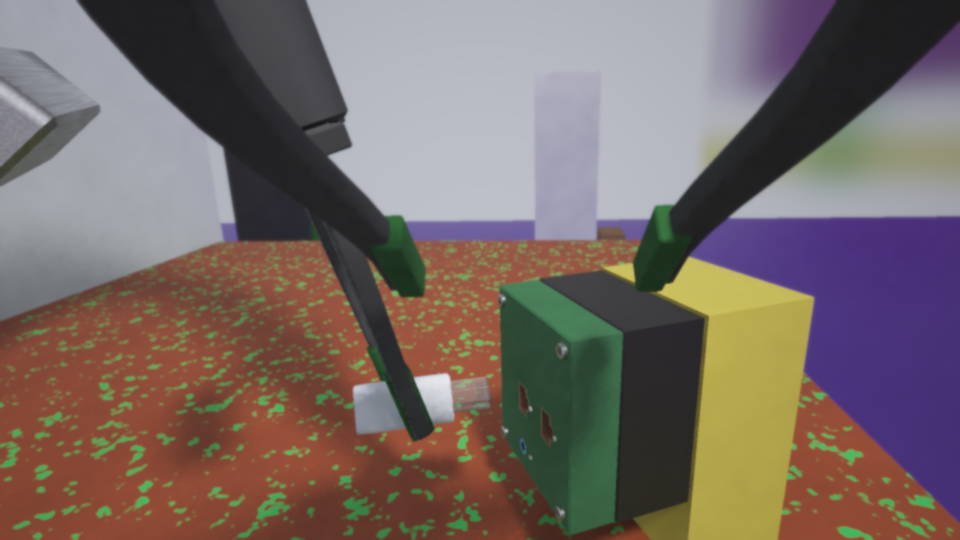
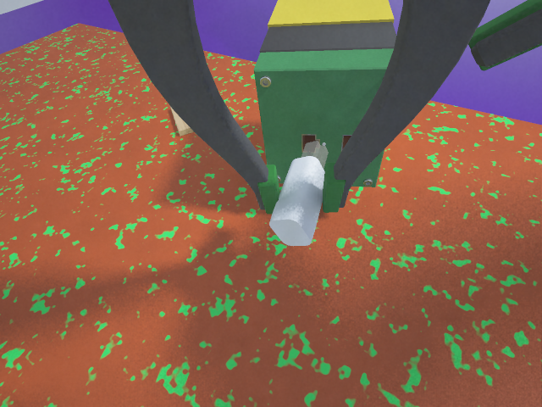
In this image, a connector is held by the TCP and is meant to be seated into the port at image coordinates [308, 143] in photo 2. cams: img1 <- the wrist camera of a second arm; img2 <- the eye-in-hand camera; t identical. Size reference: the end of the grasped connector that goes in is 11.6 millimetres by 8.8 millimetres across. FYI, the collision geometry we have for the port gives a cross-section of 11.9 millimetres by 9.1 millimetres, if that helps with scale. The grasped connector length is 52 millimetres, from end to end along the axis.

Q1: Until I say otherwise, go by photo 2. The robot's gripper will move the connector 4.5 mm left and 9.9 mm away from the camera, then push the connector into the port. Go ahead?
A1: No. Swing the connector's rear end 9° right, pivoting on its tip. Roll it 24° clockwise, as seen from its rear end. Then make that move, and slide it straight in.
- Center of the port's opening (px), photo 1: (522, 399)
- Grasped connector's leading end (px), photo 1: (487, 391)
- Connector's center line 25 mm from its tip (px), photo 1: (425, 400)
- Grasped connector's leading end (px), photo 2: (316, 150)
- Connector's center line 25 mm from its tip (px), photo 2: (305, 185)
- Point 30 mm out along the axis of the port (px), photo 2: (304, 181)
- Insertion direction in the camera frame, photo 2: [0.14, -0.75, 0.65]
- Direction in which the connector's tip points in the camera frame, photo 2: [0.29, -0.75, 0.60]
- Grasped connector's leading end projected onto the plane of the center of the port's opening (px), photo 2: (318, 129)
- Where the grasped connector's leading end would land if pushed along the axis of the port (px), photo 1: (527, 384)

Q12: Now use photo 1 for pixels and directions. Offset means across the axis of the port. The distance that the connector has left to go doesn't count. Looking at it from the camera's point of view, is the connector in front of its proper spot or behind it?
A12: front

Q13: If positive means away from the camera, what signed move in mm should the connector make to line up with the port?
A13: +9.3 mm
